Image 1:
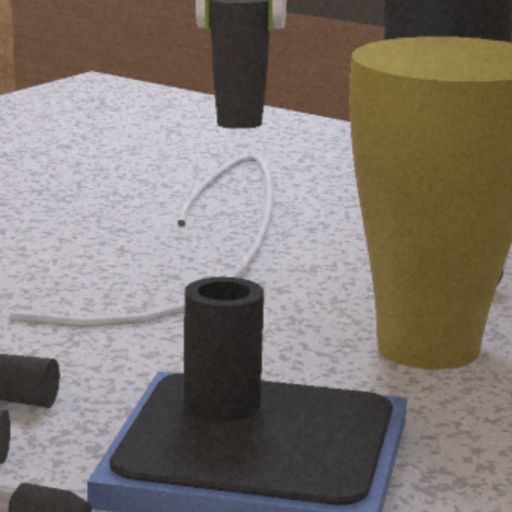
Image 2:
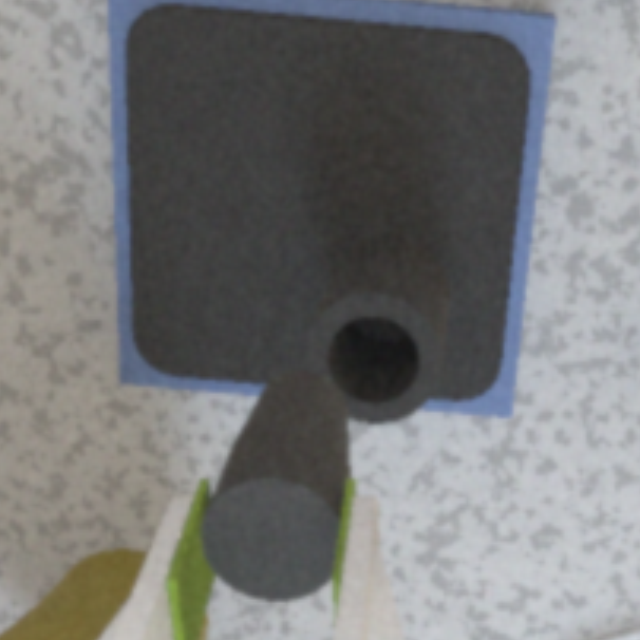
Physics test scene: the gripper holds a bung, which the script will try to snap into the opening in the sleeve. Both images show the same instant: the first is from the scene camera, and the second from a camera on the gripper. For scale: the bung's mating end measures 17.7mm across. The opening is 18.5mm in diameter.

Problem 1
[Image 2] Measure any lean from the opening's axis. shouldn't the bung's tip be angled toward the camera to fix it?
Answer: no
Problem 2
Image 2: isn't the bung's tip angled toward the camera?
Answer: yes
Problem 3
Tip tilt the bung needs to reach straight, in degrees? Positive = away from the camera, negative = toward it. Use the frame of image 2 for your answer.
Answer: +3.2°
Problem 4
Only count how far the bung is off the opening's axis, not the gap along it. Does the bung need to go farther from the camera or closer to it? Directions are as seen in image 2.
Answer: Farther from the camera, by 12 mm.
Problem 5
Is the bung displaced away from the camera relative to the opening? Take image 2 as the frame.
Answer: No
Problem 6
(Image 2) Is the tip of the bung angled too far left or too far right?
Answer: Too far left
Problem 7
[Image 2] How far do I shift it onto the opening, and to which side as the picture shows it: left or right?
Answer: 9 mm to the right
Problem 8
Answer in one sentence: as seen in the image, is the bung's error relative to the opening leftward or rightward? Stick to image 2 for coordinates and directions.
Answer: Its error is leftward.
